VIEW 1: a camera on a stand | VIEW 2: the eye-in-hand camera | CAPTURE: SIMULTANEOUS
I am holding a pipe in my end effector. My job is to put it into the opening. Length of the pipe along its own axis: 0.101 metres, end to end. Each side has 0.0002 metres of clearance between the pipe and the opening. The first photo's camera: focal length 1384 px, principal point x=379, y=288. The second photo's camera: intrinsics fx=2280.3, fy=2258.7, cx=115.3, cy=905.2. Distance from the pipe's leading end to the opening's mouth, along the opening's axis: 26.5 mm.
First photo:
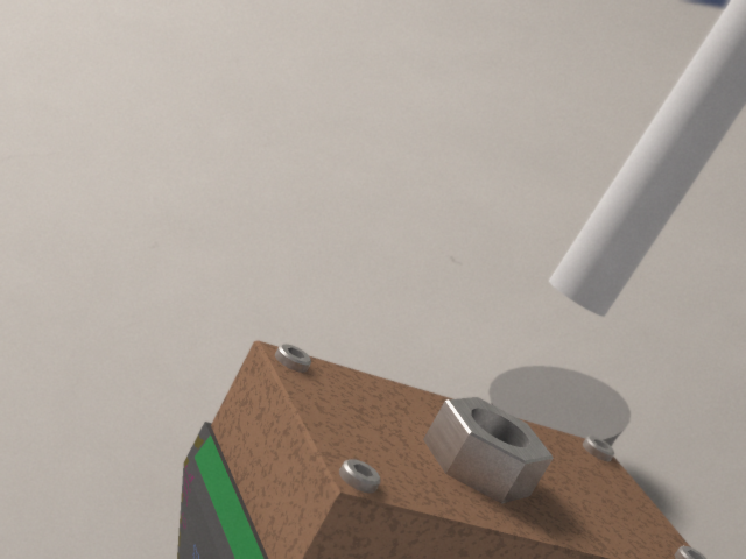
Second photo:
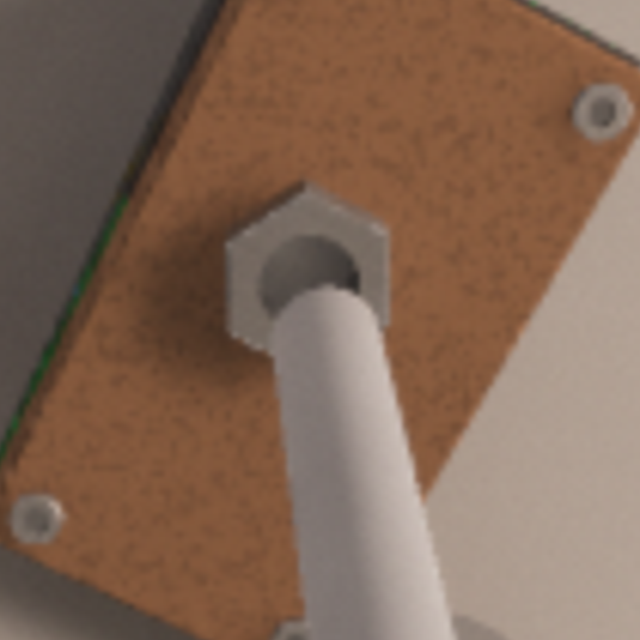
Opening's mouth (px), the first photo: x=500, y=427
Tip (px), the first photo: x=577, y=298
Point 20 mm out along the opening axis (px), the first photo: x=557, y=330
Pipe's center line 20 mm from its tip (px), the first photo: x=643, y=196
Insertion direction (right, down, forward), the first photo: [-0.46, 0.84, 0.29]
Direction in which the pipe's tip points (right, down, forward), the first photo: [-0.51, 0.83, 0.21]
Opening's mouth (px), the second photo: x=309, y=285
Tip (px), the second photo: x=325, y=339
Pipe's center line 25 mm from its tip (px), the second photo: x=341, y=426
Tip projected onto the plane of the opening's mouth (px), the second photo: x=309, y=286
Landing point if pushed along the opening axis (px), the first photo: x=500, y=427
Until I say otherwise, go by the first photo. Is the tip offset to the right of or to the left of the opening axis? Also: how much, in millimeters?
0.0 mm
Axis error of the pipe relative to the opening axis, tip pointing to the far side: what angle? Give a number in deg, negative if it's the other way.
-5
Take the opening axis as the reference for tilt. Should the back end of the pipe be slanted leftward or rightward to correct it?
It should be slanted leftward.
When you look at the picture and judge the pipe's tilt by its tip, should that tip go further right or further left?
The tip should go further right.
